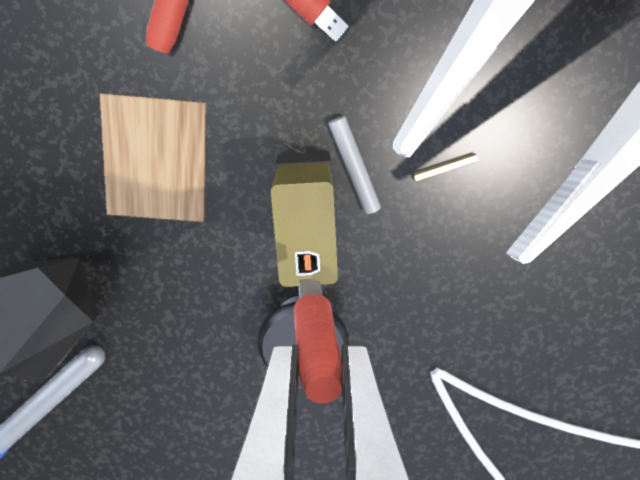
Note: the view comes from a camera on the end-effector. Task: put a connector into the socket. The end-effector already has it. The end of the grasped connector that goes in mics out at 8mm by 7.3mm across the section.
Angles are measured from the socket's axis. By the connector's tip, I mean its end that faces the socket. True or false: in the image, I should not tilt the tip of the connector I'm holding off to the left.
True

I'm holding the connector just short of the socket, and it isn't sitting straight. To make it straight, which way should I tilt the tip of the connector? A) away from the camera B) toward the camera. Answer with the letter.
A

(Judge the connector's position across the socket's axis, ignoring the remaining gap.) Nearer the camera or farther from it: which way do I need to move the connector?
Farther from it.

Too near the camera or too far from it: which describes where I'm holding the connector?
Too near the camera.

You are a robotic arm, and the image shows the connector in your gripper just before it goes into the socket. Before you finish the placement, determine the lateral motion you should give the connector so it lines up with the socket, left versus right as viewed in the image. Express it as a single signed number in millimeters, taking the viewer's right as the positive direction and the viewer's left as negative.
-0.9 mm

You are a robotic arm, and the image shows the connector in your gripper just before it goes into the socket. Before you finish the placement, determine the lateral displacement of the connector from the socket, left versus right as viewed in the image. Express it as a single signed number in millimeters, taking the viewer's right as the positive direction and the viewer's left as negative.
+0.9 mm

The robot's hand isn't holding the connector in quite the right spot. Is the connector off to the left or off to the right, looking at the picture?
It's off to the right.
